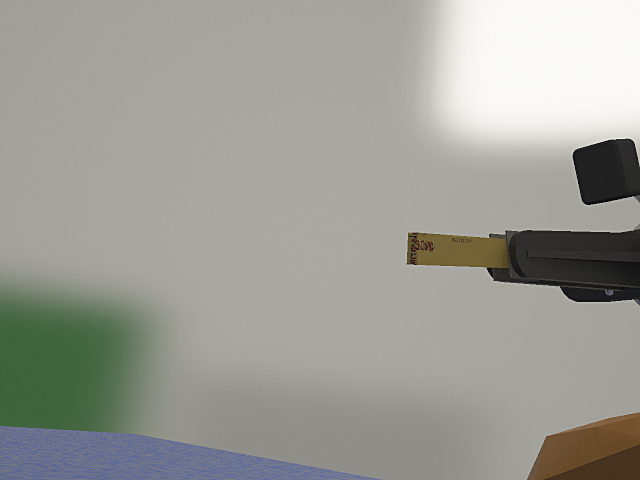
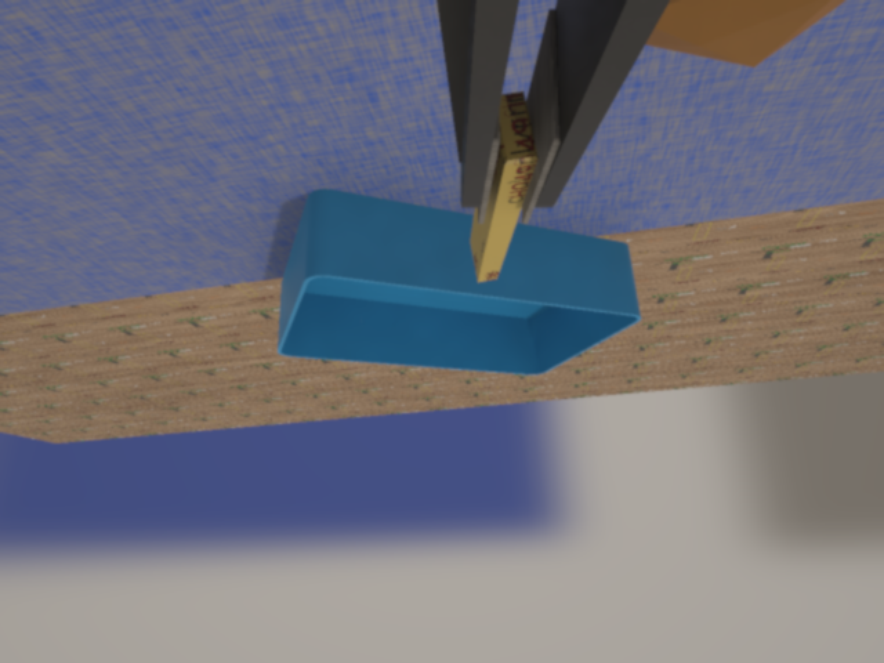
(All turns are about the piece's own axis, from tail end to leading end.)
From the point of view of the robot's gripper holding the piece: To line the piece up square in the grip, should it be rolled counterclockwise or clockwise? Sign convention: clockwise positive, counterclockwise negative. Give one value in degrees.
10
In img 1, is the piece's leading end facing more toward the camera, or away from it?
toward
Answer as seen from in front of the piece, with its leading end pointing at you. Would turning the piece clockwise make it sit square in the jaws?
no
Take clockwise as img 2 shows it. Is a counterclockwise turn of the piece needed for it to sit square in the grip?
no
